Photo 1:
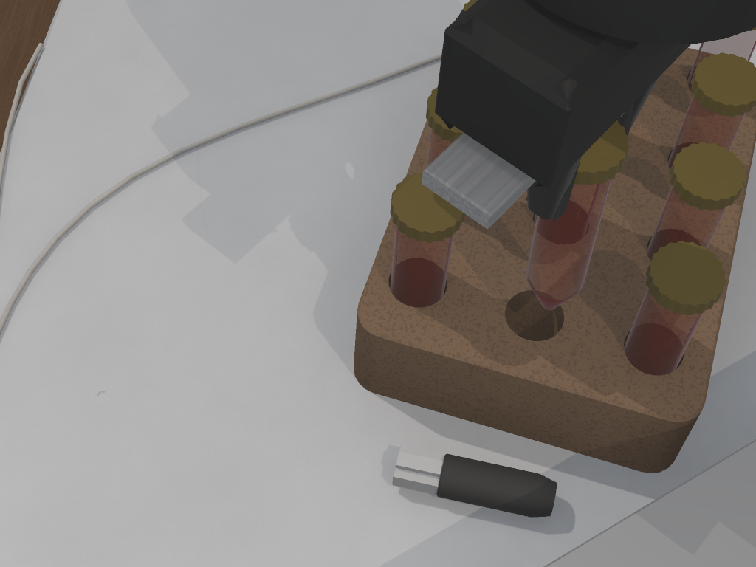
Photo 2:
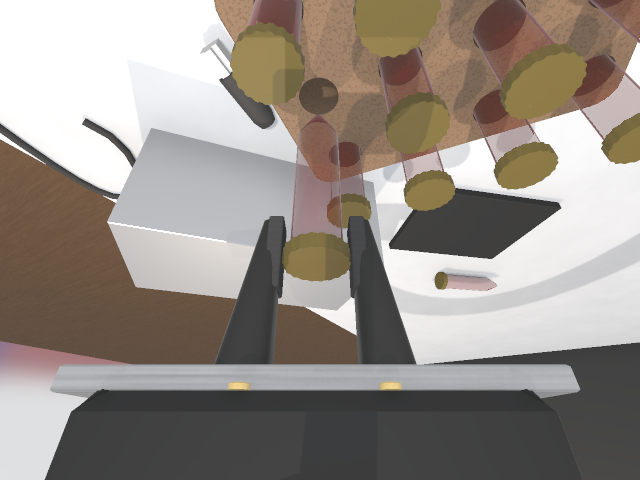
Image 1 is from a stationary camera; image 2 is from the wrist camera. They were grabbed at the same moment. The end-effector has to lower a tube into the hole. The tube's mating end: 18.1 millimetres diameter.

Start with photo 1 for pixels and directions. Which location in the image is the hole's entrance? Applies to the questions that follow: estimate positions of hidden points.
(534, 315)

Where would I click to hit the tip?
(548, 304)

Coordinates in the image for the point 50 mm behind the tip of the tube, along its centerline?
(570, 209)

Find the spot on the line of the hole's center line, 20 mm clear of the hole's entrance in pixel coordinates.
(543, 282)

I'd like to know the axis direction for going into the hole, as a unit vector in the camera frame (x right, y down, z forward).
[-0.05, 0.54, 0.84]

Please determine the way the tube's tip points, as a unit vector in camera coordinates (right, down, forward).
[-0.02, 0.55, 0.83]

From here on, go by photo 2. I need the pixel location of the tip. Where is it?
(318, 118)

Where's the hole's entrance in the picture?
(318, 97)

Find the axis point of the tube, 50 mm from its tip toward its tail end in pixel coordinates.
(317, 195)

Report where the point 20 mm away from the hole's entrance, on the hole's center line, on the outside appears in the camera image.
(318, 122)

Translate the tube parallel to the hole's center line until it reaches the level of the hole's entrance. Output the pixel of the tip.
(318, 104)

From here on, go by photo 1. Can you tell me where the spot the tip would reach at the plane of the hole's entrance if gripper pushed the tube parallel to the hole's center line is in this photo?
(543, 322)

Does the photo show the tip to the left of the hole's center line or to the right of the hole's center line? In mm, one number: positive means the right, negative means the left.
3.4

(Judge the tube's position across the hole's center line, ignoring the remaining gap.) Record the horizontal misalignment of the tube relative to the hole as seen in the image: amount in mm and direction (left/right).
3.4 mm right

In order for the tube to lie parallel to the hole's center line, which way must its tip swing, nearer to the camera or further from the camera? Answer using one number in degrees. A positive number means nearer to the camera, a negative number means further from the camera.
-0.5

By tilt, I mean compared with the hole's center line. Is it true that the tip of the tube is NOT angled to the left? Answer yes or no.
yes

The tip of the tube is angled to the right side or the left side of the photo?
It is angled to the right side.

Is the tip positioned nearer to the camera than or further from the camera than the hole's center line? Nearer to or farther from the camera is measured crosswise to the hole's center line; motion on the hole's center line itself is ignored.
Nearer

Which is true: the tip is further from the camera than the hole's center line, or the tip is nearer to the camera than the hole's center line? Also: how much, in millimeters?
Nearer, 1.7 mm
